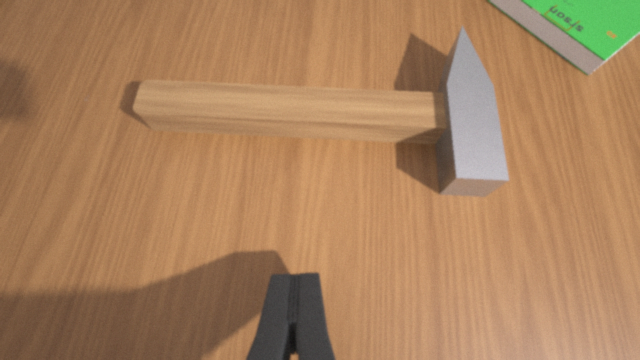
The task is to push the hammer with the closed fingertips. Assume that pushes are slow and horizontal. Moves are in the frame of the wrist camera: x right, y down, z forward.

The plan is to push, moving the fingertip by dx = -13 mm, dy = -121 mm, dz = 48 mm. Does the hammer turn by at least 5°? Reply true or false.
true
